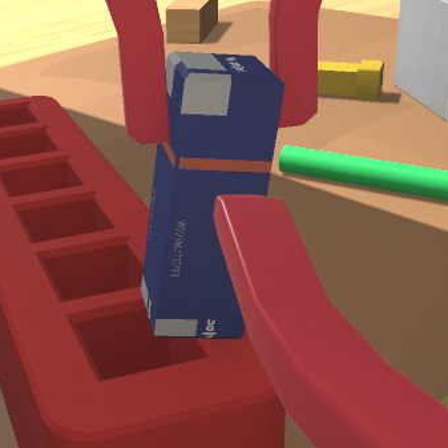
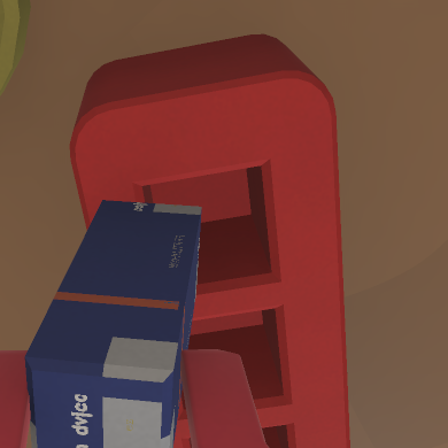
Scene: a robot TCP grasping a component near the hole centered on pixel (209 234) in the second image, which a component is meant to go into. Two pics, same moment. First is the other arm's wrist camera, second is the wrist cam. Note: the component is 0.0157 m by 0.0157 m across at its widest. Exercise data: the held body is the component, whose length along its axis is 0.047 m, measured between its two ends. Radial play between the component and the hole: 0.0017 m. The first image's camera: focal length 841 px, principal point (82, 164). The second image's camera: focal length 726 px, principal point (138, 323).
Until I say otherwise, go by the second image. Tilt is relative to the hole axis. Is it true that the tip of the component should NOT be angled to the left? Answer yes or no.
no
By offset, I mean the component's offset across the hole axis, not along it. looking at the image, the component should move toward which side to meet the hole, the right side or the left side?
the right side
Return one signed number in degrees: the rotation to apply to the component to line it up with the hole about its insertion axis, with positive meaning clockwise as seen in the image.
-11
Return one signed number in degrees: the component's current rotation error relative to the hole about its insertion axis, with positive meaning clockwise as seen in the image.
11
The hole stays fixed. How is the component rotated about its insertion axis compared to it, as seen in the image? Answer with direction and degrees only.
clockwise 11 degrees
